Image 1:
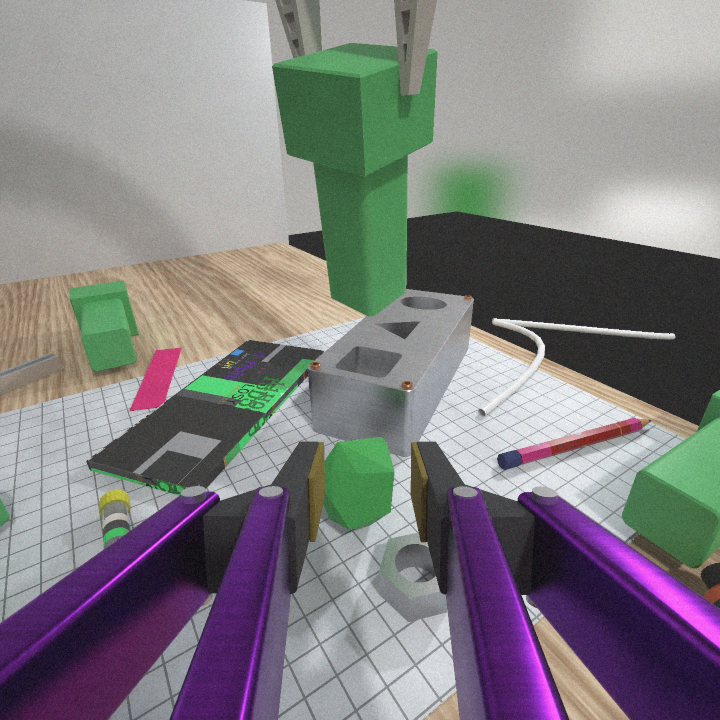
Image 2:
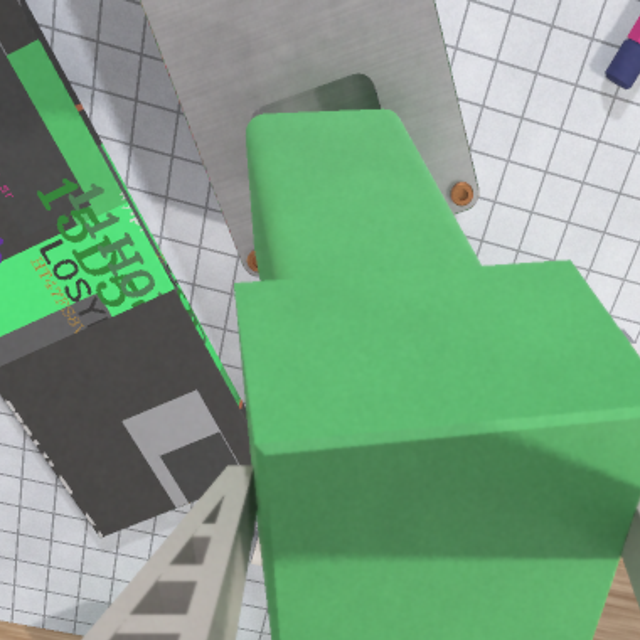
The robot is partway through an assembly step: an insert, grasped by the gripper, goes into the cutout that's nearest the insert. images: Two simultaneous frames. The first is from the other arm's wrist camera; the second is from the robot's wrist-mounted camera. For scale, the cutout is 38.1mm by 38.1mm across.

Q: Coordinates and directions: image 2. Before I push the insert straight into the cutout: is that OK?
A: Not yet. Swing the insert's back end 9 deg to the left and 14 deg toward the top of the picture, pivoting on its tip. Roll it 17 deg anticlockwise, as seen from its back end. Then guide it straight in.
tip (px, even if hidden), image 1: (368, 294)
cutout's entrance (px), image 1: (369, 360)
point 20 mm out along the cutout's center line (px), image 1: (369, 334)
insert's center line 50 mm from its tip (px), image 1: (364, 222)
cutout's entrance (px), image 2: (328, 158)
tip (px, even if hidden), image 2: (324, 188)
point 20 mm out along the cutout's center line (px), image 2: (326, 168)
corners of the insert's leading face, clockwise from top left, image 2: (248, 117), (397, 111), (391, 249), (258, 257)
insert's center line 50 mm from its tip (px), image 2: (359, 290)
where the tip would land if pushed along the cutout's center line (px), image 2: (328, 158)
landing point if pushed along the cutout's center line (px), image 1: (369, 360)
